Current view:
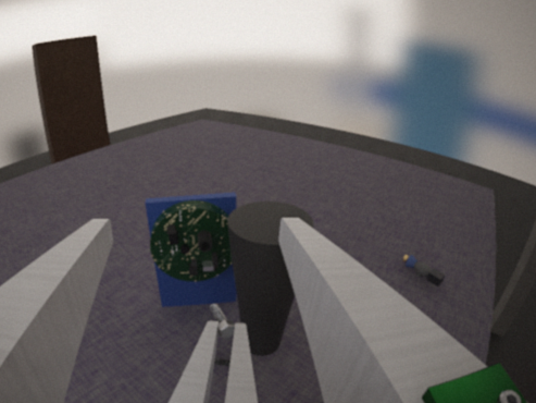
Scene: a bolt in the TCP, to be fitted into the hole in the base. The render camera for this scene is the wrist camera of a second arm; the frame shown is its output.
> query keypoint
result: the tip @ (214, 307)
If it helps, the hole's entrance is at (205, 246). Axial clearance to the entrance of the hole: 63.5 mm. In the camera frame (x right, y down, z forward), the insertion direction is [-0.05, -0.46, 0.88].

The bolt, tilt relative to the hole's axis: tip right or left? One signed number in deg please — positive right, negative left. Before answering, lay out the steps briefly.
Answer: Tip at (214, 307)
20 mm back along its center line: (224, 326)
If it were straight, that would be at (216, 330)
The difference has a component of 8.4 px right
At about 1.7 px/mm, that's 8.4 / 1.7 = 4.9 mm
Its rear end leans asin(4.9 / 20) = 14° that way, so its tip points left
Final answer: -14

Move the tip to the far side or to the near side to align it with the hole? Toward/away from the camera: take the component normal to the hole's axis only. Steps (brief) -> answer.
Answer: Tip at (214, 307), hole at (205, 246)
Gap along the axis ≈ 63.5 mm
Pushed straight in, it lands at (207, 250)
Its miss has a component of 4.7 px to the far side
Scale that way ≈ 1.05 px/mm
Offset = 4.7 / 1.05 = 4.5 mm
Final answer: near side

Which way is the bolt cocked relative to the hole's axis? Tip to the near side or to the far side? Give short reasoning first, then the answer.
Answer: Tip at (214, 307)
20 mm back along its center line: (224, 326)
If it were straight, that would be at (216, 330)
The difference has a component of 2.4 px to the near side
At about 1.11 px/mm, that's 2.4 / 1.11 = 2.2 mm
Its rear end leans asin(2.2 / 20) = 6° that way, so its tip points to the far side
Final answer: far side

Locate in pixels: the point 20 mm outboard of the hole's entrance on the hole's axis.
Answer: (206, 261)

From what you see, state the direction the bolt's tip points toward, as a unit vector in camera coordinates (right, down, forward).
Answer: [-0.28, -0.32, 0.90]

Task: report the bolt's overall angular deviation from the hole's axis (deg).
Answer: 16
